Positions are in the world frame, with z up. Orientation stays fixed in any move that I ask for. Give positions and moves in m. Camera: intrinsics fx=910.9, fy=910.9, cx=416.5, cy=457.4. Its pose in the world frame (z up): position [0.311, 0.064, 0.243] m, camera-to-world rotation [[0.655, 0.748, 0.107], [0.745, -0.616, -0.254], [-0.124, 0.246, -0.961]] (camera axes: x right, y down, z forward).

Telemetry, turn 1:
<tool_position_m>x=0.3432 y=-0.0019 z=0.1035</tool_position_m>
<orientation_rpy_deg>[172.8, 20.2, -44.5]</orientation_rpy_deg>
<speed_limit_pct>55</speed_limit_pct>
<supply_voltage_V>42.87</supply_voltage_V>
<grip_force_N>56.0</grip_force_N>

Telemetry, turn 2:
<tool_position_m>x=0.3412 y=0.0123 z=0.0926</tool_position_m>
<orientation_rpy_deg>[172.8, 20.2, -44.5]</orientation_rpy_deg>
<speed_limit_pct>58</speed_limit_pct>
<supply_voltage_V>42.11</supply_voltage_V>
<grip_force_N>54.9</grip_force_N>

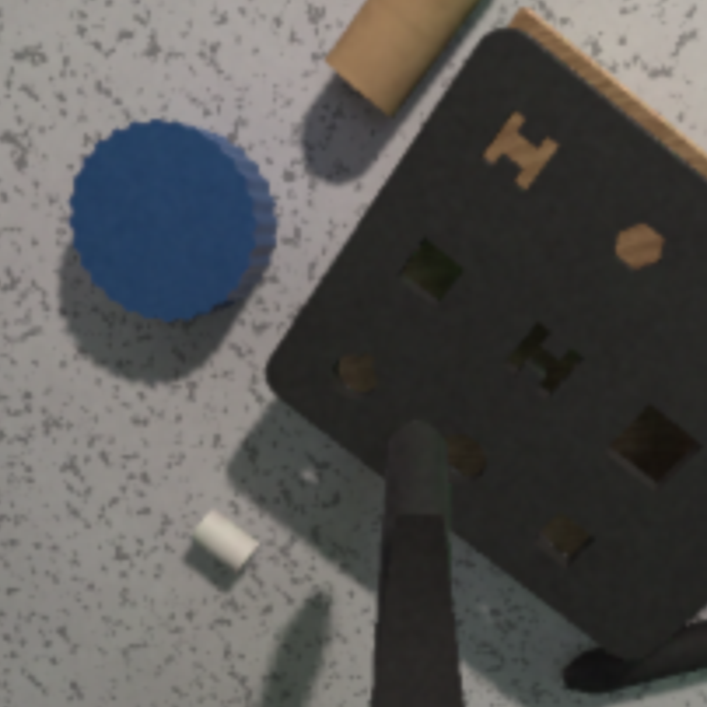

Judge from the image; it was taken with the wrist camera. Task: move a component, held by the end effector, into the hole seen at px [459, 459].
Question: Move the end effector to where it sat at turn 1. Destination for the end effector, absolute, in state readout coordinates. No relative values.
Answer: x=0.3432 y=-0.0019 z=0.1035
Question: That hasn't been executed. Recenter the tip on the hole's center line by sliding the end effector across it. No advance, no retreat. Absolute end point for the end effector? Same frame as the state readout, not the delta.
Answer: x=0.3552 y=0.0067 z=0.0908
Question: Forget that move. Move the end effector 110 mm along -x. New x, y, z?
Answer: x=0.2312 y=0.0123 z=0.0926
